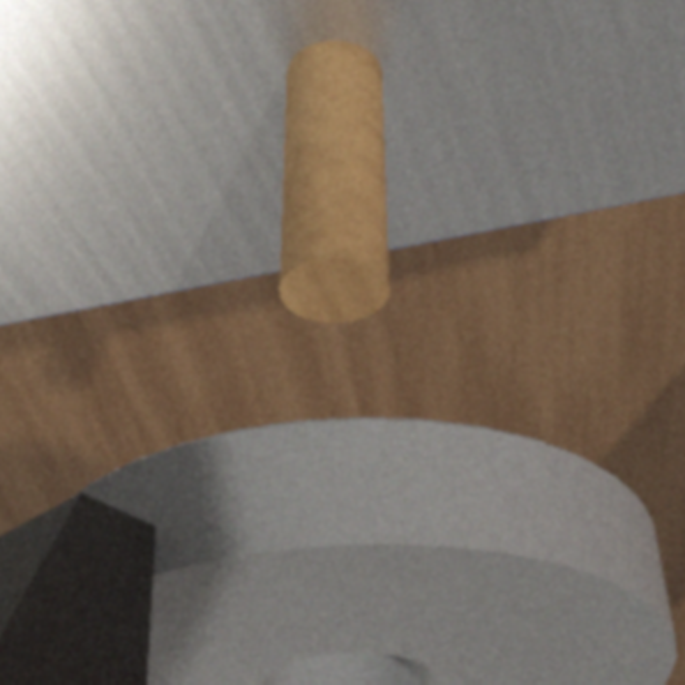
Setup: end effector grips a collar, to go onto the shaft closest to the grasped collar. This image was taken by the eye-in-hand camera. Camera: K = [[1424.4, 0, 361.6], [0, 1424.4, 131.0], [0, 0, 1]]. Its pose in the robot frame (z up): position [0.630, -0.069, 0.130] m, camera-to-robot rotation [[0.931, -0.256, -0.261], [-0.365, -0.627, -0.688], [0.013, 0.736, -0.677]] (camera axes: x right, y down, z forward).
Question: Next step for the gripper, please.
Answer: It's lined up and straight, so slide it straight on.

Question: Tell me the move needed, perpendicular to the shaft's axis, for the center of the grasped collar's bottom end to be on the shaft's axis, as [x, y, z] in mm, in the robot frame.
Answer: [-0.8, -0.2, 0.0]

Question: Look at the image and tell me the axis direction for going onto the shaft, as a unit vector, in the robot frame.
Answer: [0.00, 0.00, -1.00]

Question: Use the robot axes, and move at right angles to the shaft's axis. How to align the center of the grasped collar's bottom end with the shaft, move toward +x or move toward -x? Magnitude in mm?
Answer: 0.8 mm -x

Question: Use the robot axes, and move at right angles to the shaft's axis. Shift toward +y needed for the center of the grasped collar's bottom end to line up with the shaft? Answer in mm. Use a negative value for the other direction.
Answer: -0.2

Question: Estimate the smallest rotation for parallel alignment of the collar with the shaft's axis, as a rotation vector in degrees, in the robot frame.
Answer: [-2, -1, 0]

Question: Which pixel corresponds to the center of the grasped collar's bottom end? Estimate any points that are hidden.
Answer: (344, 570)

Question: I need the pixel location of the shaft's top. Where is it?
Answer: (334, 291)

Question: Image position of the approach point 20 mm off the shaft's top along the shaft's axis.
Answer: (334, 549)

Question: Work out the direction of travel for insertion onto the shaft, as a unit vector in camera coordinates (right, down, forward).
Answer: [-0.01, -0.74, 0.68]

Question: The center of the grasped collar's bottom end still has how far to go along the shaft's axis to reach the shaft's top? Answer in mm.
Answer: 21.6 mm
